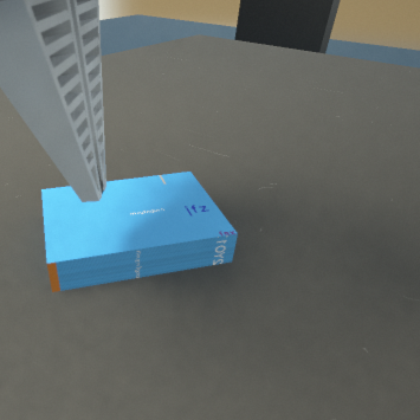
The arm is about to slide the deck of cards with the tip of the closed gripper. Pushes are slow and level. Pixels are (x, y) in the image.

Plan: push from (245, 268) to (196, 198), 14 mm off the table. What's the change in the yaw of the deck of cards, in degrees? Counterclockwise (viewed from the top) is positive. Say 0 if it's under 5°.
40
